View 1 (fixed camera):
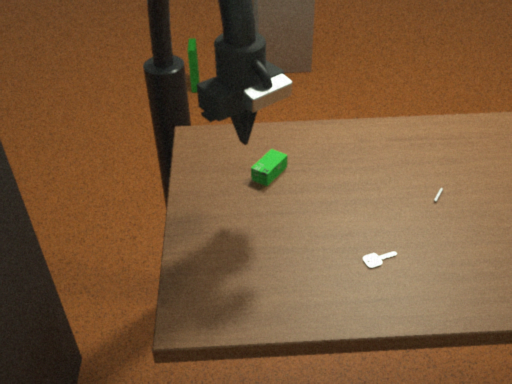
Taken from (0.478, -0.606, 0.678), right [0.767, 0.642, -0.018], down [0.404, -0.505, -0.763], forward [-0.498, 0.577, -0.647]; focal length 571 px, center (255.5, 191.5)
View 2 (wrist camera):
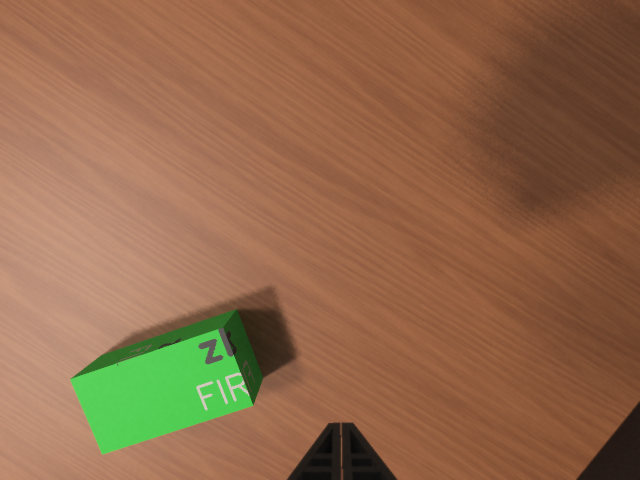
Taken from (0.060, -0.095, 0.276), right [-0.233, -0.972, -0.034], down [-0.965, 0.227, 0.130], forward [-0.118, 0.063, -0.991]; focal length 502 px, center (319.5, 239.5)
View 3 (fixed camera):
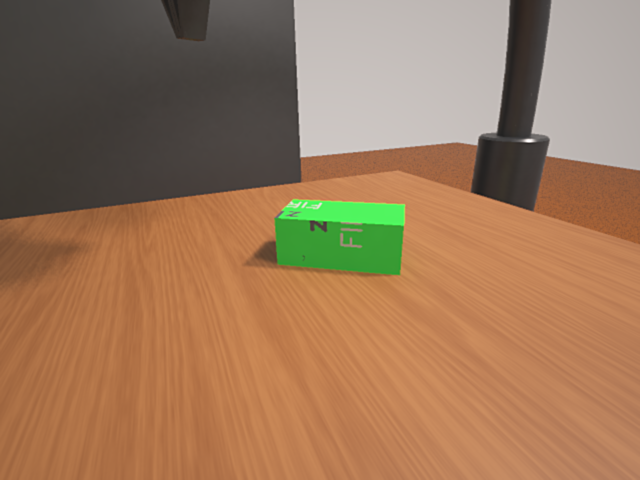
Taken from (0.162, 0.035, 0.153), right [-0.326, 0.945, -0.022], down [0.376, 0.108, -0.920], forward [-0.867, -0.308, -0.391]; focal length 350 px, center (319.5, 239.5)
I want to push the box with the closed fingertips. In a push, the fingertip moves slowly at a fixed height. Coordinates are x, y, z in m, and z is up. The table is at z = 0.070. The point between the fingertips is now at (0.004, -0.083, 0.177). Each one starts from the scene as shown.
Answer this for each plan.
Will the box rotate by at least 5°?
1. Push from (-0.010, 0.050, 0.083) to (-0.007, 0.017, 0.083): No
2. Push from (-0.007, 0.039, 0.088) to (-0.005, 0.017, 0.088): No
